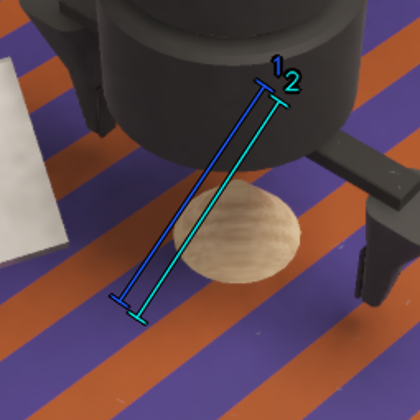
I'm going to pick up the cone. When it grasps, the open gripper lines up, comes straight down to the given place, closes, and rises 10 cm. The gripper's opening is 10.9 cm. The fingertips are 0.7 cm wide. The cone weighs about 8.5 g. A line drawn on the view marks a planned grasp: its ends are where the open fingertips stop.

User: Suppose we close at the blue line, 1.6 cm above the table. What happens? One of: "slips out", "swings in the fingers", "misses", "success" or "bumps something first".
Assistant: misses
